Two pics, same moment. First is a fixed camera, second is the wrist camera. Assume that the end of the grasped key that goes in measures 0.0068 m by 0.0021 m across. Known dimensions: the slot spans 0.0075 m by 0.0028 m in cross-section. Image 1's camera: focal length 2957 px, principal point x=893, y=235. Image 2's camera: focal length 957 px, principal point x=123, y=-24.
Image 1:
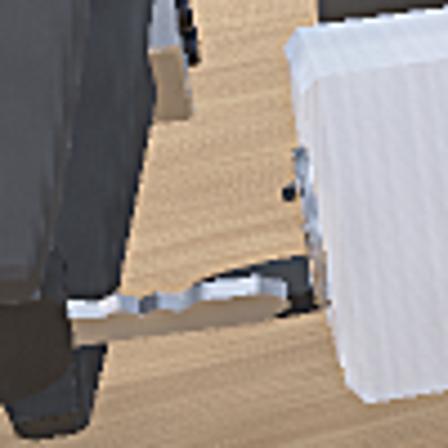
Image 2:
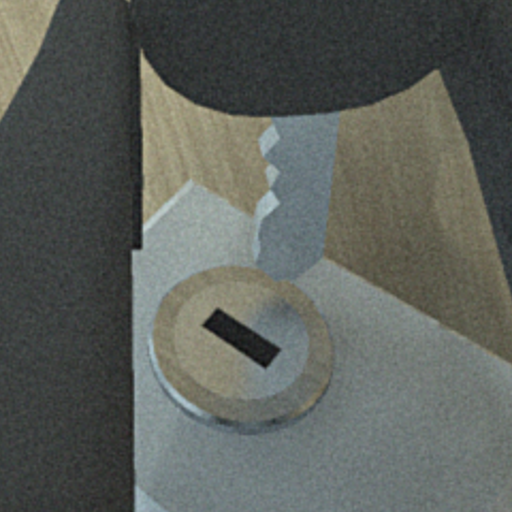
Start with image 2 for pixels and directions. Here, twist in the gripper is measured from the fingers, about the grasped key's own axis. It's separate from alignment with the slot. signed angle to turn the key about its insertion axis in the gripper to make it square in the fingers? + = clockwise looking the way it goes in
+3°
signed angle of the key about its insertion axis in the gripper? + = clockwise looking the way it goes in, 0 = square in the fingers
-3°
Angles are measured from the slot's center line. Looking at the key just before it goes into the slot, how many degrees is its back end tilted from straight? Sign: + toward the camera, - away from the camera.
+2°
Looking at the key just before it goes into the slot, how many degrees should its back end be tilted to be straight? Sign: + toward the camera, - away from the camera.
-2°
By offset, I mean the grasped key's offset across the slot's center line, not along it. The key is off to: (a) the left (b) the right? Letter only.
b
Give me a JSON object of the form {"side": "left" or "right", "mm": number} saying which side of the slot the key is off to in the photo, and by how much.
{"side": "right", "mm": 3.4}
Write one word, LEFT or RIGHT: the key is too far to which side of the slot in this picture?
RIGHT
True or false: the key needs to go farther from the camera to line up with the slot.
False
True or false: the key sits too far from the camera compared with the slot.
True
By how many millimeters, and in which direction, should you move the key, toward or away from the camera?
6.1 mm toward the camera
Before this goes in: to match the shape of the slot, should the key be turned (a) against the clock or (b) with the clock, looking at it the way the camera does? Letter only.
b
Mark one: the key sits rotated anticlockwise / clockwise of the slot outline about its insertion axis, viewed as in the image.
anticlockwise
